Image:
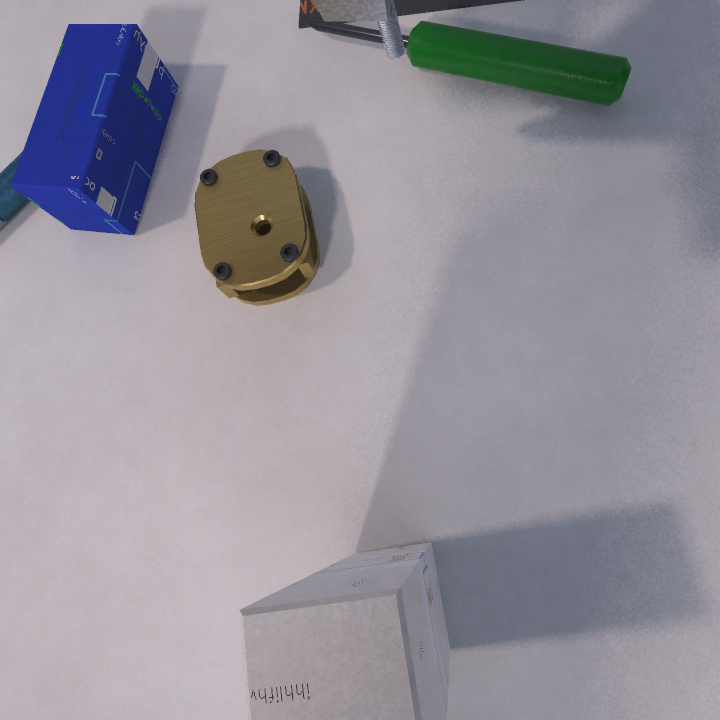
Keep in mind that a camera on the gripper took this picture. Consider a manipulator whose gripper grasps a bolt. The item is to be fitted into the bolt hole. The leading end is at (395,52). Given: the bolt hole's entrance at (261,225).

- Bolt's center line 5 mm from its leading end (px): (391,34)
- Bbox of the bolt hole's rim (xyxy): [253, 218, 270, 233]
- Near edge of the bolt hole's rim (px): (264,232)
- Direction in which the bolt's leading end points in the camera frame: [0.25, 0.17, 0.95]
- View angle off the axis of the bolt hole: 35°
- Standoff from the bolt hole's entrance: 28.2 mm
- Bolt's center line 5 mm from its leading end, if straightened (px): (393,32)
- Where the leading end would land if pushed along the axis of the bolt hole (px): (407,138)
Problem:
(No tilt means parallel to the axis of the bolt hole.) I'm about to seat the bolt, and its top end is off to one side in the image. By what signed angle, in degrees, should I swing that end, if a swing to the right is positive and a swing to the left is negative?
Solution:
6°
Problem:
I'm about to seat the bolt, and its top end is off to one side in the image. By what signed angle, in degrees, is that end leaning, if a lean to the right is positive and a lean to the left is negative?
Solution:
-6°
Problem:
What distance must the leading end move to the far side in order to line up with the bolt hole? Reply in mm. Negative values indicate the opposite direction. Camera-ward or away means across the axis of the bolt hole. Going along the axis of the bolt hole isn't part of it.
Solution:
-7.6
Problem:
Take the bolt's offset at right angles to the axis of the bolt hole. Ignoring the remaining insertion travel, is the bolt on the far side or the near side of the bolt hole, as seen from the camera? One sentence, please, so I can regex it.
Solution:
It is on the far side.
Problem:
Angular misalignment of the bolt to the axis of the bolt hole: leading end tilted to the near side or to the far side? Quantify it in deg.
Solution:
3° to the far side
